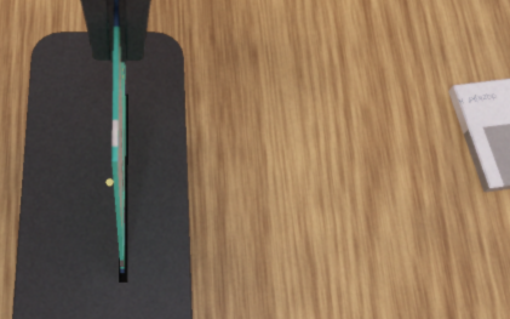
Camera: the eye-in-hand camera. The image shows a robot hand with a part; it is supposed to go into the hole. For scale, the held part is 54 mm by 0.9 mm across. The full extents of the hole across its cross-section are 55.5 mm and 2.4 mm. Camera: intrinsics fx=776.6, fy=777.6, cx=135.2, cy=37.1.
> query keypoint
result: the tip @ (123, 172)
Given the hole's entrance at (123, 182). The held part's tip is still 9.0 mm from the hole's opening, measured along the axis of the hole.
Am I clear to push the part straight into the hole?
Yes. It's lined up and straight, so push it straight in.
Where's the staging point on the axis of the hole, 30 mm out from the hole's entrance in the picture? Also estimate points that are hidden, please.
(122, 145)
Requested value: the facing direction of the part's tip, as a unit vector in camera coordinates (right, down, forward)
[0.00, 0.48, 0.88]
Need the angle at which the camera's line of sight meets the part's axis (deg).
19 deg
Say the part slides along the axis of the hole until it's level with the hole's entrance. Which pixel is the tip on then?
(123, 182)
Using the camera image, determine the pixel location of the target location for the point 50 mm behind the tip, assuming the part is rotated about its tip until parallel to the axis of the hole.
(120, 98)
